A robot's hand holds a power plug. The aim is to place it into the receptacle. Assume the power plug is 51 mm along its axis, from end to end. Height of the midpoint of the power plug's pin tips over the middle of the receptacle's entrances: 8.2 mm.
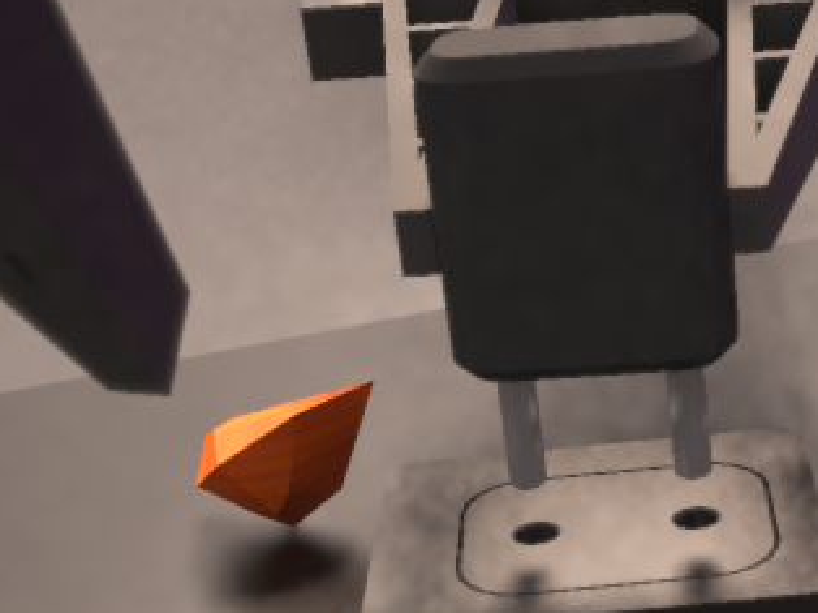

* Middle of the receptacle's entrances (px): [616, 525]
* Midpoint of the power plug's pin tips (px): [611, 478]
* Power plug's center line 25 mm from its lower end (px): [589, 272]
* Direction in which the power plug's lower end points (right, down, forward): [0.08, 0.88, 0.46]
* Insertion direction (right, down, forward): [0.08, 0.88, 0.46]
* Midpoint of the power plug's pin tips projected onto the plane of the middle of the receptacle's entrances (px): [617, 541]

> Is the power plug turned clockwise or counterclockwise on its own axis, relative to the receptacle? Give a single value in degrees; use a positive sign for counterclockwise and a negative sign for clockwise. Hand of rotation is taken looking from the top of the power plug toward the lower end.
-4

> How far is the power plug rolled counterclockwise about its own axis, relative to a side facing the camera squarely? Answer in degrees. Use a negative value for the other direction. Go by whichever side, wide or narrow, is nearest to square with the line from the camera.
-6

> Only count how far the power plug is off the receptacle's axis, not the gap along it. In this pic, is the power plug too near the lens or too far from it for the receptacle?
Too near

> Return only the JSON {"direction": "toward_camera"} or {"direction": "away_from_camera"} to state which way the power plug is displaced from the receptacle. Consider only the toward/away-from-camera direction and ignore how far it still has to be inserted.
{"direction": "toward_camera"}
